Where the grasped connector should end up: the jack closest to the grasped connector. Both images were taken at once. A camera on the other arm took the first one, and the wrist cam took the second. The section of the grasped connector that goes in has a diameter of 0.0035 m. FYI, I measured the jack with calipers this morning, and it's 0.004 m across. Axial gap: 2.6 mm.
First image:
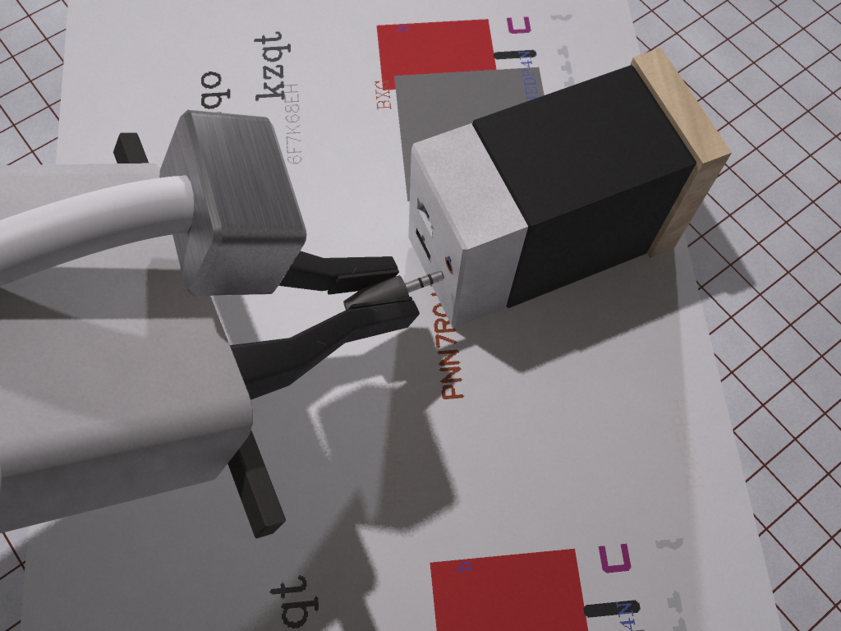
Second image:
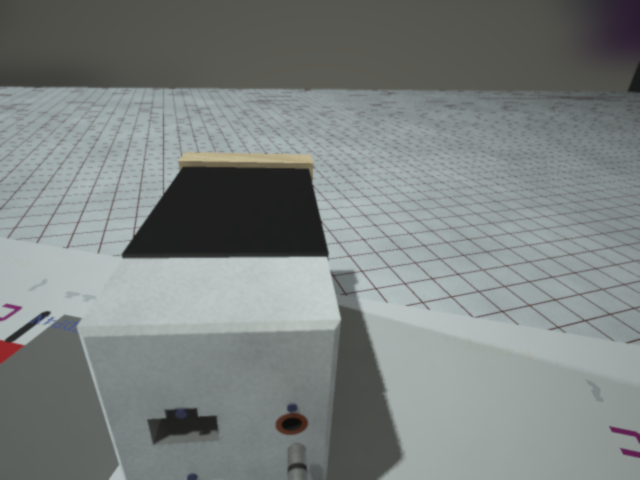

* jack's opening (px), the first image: (449, 265)
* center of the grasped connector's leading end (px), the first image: (442, 274)
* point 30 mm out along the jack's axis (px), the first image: (365, 297)
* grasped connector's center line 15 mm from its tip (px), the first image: (401, 289)
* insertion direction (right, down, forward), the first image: [0.92, -0.36, 0.19]
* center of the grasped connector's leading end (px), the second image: (296, 447)
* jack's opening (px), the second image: (291, 424)
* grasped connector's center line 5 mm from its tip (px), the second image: (297, 473)
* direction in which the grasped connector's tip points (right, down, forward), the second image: [-0.09, -0.46, 0.88]
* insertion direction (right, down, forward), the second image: [-0.10, -0.46, 0.88]
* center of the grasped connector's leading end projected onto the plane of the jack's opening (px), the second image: (296, 434)
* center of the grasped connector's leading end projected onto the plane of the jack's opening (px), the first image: (449, 272)
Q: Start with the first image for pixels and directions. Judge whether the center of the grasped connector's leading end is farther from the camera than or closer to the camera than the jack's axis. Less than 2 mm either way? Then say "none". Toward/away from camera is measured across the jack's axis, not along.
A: farther
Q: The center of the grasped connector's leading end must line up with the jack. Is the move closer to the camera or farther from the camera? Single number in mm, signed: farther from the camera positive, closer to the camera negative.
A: -2.6
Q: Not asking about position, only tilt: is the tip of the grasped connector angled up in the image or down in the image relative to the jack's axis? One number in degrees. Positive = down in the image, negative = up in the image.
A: +0.8
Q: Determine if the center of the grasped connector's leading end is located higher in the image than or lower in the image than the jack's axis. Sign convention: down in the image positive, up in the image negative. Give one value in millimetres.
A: +2.1
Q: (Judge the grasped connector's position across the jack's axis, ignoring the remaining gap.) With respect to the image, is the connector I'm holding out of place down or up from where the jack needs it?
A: down
